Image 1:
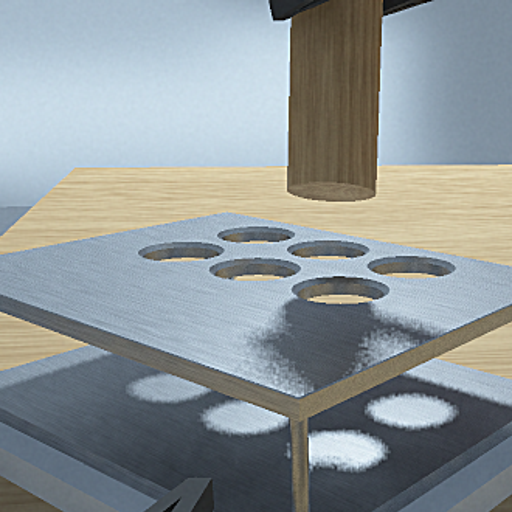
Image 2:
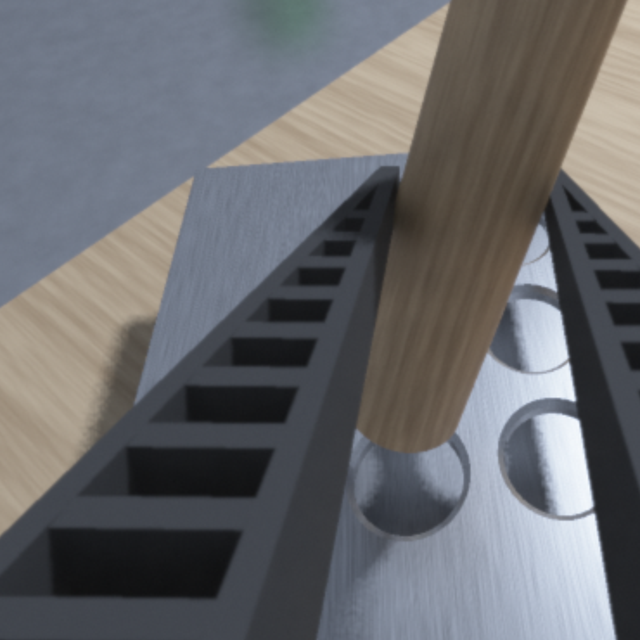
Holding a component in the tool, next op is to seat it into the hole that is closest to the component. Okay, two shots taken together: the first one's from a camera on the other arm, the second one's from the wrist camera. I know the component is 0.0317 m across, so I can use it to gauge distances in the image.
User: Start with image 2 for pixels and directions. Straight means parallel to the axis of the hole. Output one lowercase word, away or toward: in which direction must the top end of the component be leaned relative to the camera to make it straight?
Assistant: toward
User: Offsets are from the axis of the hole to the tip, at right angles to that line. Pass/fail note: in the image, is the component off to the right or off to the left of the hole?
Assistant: Off to the right
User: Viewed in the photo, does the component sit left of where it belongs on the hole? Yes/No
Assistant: No
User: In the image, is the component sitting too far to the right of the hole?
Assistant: Yes
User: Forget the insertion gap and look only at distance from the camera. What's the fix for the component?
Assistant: Move it toward the camera.
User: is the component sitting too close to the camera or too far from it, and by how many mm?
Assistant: too far from the camera, 4.7 mm
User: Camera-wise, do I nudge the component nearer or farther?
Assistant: nearer
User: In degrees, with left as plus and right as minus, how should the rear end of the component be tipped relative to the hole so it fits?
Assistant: +18°
